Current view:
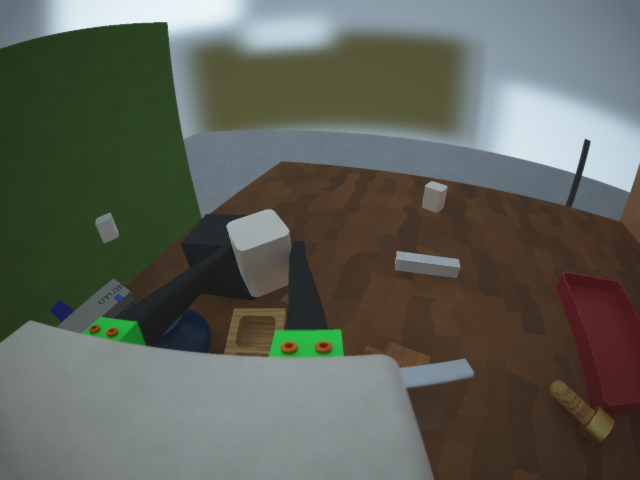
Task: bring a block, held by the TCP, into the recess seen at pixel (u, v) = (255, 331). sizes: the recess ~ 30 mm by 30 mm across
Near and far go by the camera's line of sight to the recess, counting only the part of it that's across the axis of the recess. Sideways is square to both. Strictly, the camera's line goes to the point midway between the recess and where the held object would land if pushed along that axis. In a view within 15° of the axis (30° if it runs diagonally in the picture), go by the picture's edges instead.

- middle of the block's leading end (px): [266, 274]
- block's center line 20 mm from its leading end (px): [261, 249]
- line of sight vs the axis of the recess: 35°
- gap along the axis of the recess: 0.0638 m
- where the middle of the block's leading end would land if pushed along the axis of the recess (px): [281, 331]
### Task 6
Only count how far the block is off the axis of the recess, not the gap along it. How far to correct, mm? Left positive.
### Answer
18.8 mm
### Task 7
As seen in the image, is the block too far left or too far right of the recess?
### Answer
Too far right
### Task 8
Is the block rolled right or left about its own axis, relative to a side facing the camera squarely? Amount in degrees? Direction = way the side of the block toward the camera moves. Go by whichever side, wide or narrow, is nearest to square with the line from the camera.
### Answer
12° right
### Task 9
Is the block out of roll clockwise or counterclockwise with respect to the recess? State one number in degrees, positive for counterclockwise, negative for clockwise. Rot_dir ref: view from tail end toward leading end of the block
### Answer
29
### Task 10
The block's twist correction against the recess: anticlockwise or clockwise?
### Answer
The twist correction is clockwise.
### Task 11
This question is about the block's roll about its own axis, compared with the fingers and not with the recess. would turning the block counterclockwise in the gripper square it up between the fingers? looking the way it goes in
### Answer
no
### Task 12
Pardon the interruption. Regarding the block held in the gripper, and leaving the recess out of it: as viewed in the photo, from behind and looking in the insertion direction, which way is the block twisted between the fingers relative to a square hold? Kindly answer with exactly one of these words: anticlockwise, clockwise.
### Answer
anticlockwise
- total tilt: 0°
